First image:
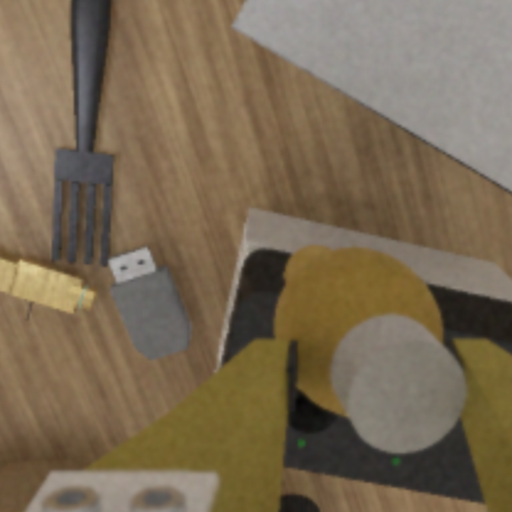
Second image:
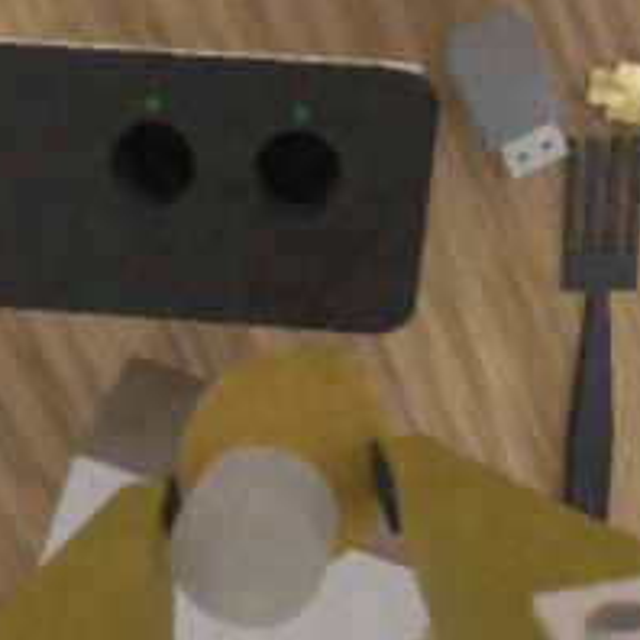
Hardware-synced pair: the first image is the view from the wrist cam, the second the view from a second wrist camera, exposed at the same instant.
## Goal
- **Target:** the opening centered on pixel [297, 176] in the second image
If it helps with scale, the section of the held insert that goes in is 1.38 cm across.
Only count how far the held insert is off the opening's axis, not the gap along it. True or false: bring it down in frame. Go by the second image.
False

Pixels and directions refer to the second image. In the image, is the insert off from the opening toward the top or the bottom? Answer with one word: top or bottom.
bottom

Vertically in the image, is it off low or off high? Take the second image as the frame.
Low

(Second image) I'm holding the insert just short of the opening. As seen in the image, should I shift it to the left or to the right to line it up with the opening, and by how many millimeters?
To the left, 5 mm

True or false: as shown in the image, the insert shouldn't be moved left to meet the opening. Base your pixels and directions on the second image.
False

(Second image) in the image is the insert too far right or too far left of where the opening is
too far right

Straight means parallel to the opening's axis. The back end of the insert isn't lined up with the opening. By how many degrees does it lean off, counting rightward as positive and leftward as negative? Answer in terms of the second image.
-8°

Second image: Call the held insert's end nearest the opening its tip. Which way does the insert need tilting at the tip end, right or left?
Left

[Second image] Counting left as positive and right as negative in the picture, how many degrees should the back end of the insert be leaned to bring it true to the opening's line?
-8°
